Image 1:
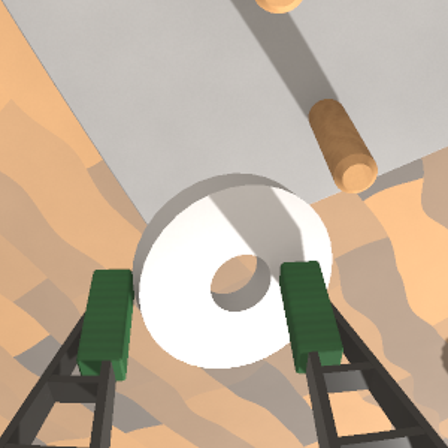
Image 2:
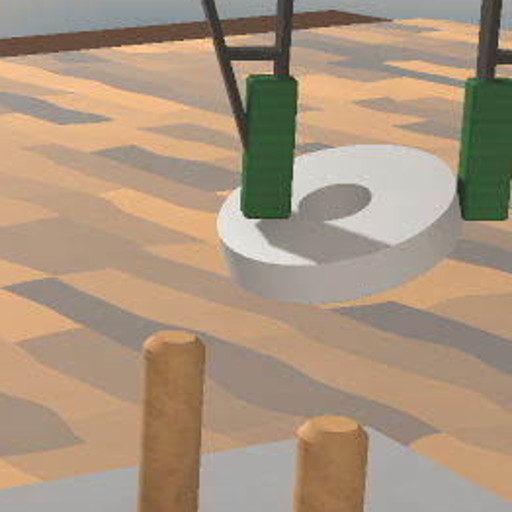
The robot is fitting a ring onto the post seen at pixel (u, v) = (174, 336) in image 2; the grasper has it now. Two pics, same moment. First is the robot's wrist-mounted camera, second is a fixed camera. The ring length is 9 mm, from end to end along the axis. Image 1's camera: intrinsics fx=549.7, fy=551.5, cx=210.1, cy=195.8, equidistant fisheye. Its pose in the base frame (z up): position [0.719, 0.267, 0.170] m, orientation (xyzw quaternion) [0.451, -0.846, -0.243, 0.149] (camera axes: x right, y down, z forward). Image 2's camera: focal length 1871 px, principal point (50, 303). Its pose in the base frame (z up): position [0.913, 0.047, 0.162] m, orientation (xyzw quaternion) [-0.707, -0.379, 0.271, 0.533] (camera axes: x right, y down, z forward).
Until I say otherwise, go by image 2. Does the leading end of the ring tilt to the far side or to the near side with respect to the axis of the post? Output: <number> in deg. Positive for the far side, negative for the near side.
+15

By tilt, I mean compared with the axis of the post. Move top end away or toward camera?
away

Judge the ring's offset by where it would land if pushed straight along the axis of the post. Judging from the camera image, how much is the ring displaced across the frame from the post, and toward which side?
32.8 mm toward the right

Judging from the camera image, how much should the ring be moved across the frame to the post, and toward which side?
32.8 mm toward the left

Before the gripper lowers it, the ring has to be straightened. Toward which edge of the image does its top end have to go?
Right

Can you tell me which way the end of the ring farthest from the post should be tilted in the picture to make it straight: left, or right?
Right

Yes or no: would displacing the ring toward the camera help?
Yes

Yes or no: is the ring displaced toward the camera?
No
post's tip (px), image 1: (357, 177)
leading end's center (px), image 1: (228, 266)
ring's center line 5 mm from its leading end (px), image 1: (235, 275)
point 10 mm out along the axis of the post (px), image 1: (367, 198)
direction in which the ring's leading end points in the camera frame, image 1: [-0.30, -0.32, 0.90]
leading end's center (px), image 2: (342, 240)
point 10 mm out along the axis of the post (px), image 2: (176, 288)
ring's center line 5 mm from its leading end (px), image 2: (338, 219)
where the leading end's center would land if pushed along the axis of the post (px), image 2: (337, 316)
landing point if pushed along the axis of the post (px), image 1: (224, 228)

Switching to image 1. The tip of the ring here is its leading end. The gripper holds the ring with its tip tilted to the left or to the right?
The tip is tilted to the left.

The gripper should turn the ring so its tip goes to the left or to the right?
So the tip goes to the right.
